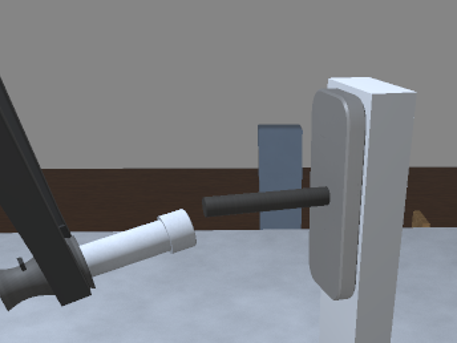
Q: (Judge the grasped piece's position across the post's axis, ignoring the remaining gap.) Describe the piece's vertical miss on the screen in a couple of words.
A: Too far down

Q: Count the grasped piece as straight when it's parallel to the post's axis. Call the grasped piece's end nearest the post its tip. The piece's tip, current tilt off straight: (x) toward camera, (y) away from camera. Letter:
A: y

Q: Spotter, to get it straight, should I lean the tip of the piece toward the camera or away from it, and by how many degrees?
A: Toward the camera, 4°

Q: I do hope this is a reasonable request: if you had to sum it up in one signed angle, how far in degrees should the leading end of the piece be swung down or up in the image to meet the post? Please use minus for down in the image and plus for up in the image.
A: -12°

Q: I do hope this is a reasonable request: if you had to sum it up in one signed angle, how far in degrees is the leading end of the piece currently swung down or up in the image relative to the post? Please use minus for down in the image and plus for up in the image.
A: +12°
